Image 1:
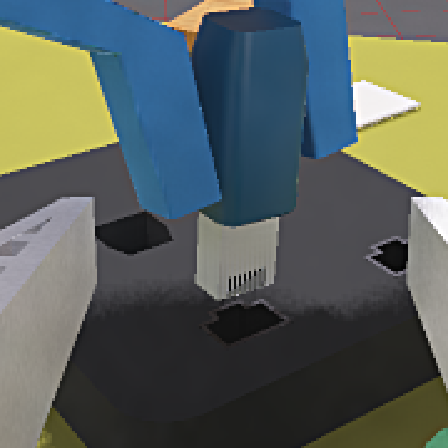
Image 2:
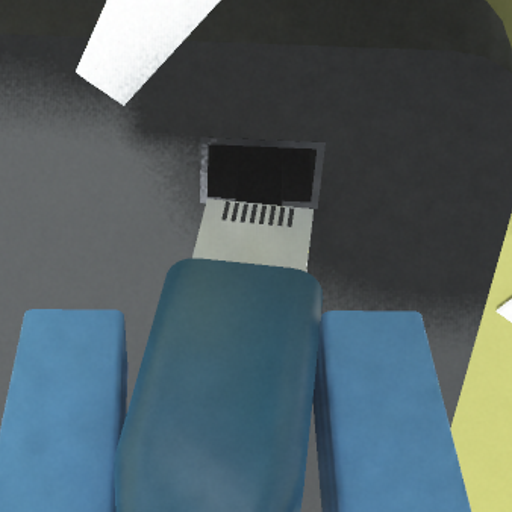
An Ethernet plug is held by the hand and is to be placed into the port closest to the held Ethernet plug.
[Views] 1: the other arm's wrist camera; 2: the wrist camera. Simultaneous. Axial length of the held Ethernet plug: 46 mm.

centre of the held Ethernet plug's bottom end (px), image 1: [234, 284]
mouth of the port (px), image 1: [245, 323]
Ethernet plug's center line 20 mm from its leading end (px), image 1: [241, 176]
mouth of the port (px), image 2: [260, 173]
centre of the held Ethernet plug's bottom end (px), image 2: [258, 227]
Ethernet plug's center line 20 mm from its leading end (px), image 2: [236, 347]
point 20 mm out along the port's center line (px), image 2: [255, 283]
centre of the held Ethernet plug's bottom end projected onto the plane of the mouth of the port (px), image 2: [260, 194]
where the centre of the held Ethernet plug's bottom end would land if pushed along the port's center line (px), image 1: [235, 315]
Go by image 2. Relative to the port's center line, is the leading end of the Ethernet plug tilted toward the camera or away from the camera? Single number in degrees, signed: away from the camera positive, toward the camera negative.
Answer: 0.0
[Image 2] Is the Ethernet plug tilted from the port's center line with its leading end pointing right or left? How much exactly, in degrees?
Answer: 4.8° right
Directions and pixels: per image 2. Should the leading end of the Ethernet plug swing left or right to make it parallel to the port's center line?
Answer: left
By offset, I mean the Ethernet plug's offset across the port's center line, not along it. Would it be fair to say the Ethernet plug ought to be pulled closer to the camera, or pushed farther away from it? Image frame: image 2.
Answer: pulled
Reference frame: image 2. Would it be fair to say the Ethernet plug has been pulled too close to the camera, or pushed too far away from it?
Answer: pushed
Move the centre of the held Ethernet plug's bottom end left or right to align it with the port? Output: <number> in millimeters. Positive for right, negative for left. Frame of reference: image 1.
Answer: 1.7
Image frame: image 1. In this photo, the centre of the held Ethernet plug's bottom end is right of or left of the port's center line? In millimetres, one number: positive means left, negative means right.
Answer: 1.7
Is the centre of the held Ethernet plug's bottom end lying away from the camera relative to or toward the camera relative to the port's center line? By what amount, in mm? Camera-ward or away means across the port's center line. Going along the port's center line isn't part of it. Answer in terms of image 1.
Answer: 2.3 mm away
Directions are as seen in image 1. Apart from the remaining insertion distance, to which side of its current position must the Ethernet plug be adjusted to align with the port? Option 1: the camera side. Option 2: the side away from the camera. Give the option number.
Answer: 1
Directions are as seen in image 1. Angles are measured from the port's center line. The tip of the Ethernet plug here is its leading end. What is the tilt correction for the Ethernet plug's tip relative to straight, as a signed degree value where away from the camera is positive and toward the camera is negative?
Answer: +2.8°
